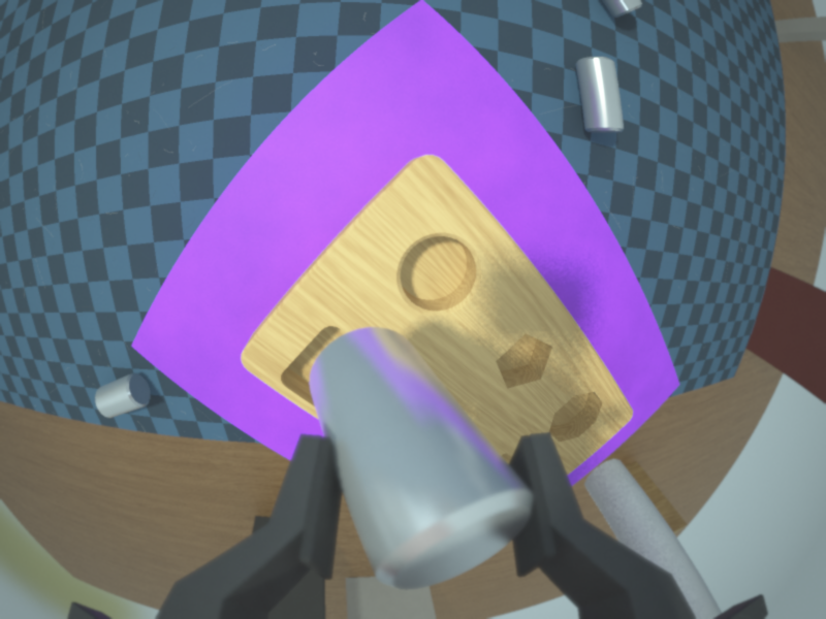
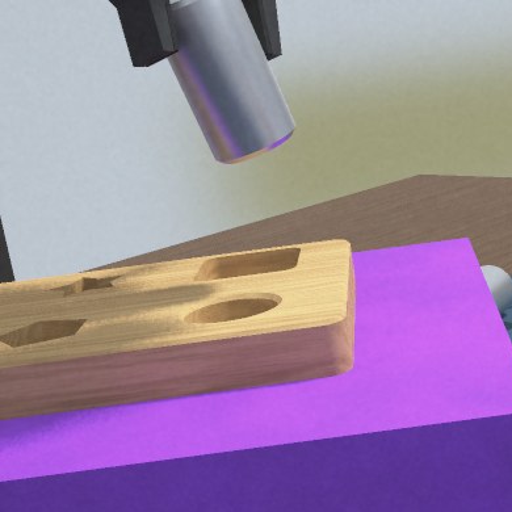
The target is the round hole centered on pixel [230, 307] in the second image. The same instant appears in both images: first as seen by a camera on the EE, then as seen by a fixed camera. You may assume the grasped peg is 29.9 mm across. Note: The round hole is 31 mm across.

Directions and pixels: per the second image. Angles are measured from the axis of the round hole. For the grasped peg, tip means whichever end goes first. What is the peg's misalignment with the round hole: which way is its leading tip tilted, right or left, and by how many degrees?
Right, 15.2 degrees

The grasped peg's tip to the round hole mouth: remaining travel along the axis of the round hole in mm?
47 mm

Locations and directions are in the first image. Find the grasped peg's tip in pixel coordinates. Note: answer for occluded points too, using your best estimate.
(362, 372)

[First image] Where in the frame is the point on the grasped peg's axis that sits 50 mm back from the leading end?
(452, 532)

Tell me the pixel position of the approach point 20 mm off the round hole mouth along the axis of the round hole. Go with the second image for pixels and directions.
(219, 247)

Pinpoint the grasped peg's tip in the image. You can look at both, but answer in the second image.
(257, 147)

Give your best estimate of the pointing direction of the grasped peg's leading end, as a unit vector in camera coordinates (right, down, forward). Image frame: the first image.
[-0.39, -0.43, 0.82]

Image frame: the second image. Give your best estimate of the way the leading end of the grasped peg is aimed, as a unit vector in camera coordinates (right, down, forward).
[0.36, 0.85, 0.39]

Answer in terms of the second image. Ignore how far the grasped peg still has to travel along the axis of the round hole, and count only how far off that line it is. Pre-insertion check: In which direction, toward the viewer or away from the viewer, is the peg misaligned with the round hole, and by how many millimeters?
Away from the viewer, 28 mm

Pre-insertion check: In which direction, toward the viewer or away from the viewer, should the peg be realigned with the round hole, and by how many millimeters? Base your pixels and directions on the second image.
Toward the viewer, 28 mm

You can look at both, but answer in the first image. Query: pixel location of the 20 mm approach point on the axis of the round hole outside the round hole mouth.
(453, 293)

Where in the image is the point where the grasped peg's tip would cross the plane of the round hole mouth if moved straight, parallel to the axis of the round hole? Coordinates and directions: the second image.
(279, 279)

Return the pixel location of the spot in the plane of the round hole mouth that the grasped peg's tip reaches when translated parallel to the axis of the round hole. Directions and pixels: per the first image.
(360, 307)

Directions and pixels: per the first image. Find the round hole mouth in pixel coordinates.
(440, 275)

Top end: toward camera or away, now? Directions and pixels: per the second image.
toward

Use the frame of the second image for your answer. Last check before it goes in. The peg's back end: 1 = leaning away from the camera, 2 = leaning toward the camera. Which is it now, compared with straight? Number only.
2

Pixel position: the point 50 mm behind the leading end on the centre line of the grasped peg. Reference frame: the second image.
(194, 7)
